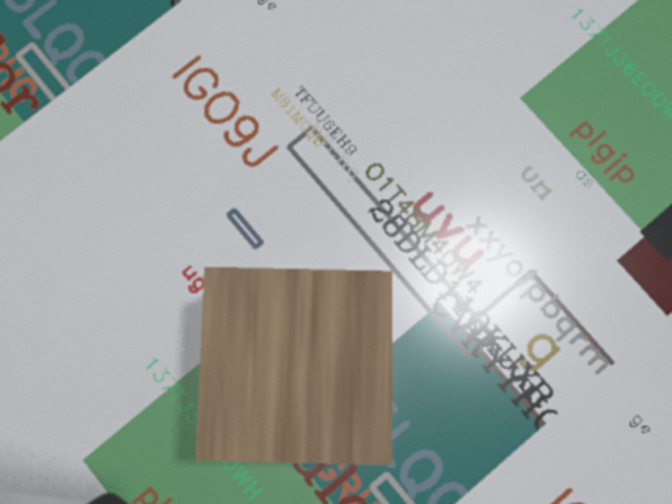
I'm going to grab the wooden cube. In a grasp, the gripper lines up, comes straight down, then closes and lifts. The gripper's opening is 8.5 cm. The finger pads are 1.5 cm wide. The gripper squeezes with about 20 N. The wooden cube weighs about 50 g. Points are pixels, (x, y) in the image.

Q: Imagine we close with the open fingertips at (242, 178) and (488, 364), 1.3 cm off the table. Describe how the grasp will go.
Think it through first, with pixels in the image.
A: Way in: clear.
The fingers overlap it by 3.0 cm from their tips.
They meet a corner or a slope.
That's too steep for friction to hold.
Answer: It slips out as the fingers close.
